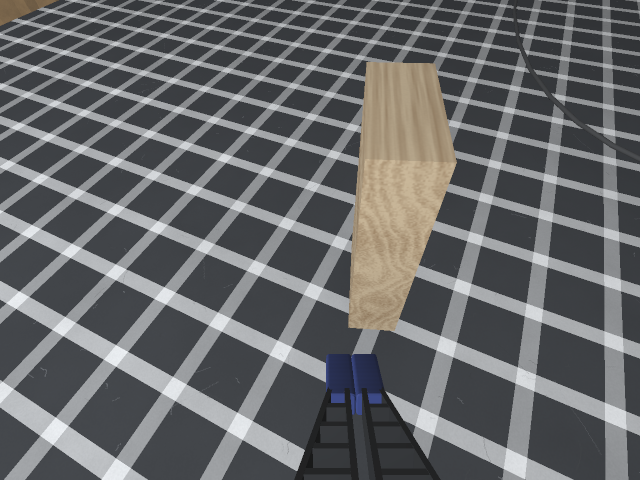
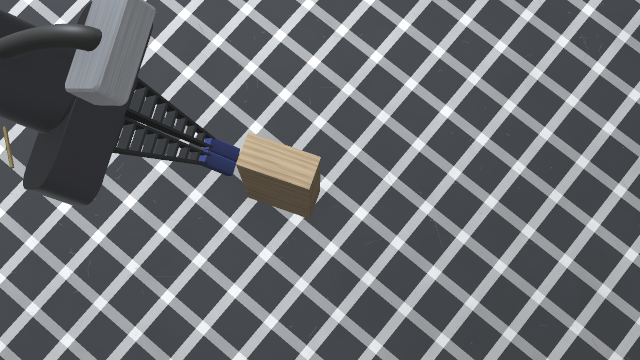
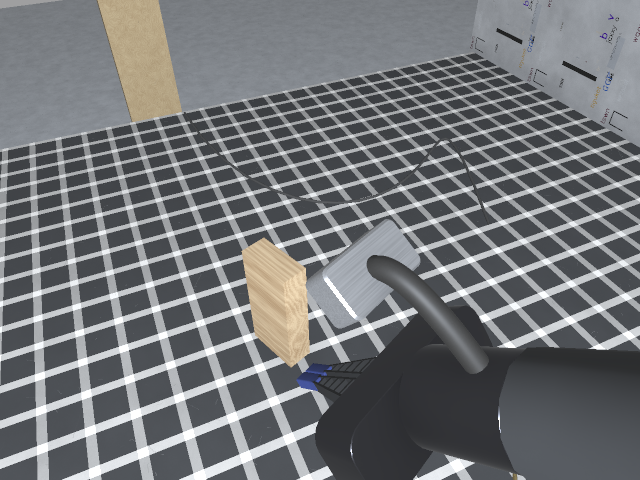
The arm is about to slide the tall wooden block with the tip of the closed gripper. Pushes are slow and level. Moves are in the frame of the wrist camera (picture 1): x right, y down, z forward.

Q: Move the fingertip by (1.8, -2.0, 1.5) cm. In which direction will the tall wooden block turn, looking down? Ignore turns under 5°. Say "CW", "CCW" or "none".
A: CCW
